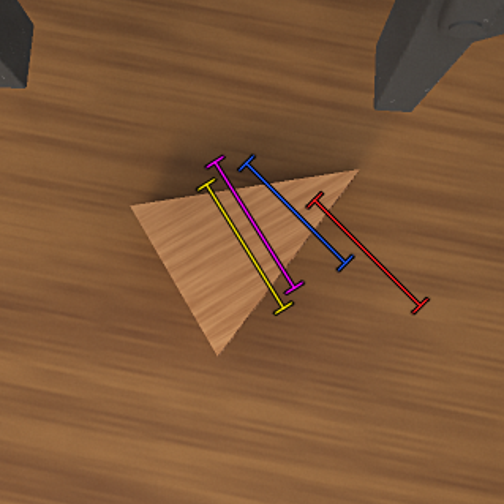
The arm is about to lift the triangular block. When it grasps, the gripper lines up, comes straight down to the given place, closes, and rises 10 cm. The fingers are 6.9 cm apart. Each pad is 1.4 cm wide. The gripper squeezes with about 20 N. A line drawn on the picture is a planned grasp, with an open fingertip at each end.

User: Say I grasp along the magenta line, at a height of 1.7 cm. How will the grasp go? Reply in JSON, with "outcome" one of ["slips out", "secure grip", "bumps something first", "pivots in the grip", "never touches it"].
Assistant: {"outcome": "secure grip"}
